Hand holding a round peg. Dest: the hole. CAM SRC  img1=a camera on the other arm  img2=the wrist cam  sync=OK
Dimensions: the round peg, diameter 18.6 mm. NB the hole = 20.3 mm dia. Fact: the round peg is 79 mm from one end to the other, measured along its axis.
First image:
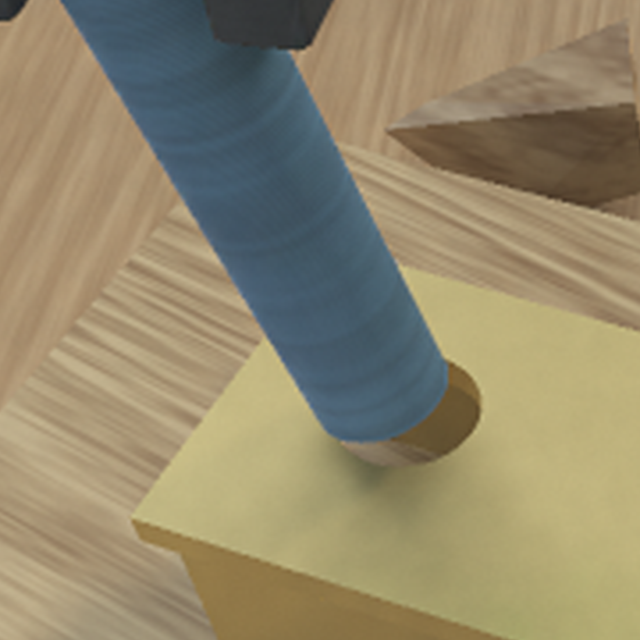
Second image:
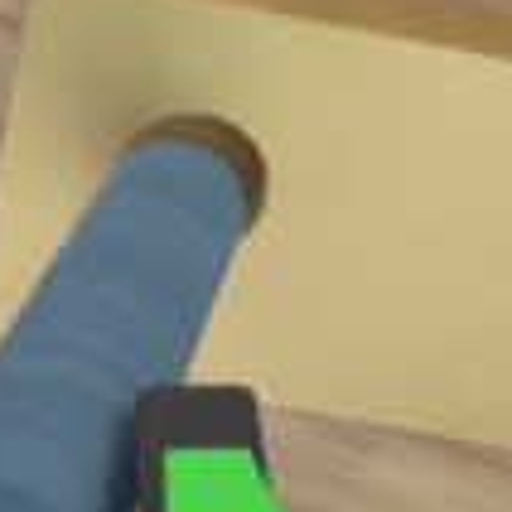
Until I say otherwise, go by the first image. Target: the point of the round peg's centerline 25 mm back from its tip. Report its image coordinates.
x=306, y=254
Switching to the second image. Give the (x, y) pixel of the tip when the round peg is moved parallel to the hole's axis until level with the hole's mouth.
x=172, y=194
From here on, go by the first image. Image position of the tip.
x=382, y=390
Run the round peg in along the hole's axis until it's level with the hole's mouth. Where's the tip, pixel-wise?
x=387, y=413
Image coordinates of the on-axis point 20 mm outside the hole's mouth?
x=383, y=306
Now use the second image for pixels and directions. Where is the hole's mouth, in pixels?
x=191, y=186
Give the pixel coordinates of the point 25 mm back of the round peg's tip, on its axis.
x=130, y=290
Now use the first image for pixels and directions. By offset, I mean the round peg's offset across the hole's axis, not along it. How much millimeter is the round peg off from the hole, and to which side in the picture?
2.7 mm to the left
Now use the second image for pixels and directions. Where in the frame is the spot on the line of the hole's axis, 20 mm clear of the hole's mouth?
x=197, y=247
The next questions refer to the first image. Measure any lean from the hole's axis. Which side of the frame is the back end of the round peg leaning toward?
Left
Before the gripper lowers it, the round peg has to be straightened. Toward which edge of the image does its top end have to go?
Right
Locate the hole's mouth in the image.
x=407, y=409
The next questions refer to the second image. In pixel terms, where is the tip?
x=173, y=207
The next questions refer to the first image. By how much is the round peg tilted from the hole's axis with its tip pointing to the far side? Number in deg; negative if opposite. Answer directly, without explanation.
-5.2
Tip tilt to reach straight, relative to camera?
5.2° away from the camera.
